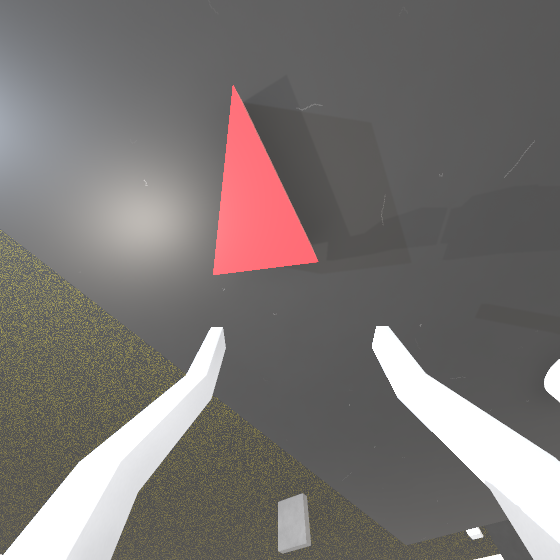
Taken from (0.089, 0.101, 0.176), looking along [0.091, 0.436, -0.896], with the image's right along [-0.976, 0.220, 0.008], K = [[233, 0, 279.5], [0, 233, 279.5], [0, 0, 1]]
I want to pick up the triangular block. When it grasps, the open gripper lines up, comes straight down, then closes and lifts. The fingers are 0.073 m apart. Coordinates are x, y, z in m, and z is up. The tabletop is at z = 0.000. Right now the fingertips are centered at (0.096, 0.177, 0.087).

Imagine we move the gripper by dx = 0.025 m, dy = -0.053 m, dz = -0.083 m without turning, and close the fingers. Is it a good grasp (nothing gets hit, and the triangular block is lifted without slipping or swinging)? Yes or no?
No

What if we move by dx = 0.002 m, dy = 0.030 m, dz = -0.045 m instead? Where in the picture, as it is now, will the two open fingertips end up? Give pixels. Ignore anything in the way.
(248, 328) and (350, 327)

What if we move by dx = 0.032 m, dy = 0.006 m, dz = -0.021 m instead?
(184, 331) and (307, 330)

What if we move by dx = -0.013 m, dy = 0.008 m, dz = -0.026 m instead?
(258, 314) and (380, 314)

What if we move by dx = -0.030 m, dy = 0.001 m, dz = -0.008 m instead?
(285, 318) and (429, 317)

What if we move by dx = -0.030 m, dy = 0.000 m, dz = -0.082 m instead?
(281, 261) and (373, 261)

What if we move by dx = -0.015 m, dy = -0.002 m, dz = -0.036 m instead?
(259, 291) and (377, 291)

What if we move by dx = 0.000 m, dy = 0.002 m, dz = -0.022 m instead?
(233, 315) and (359, 314)

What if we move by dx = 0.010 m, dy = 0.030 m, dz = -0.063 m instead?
(241, 315) and (333, 315)
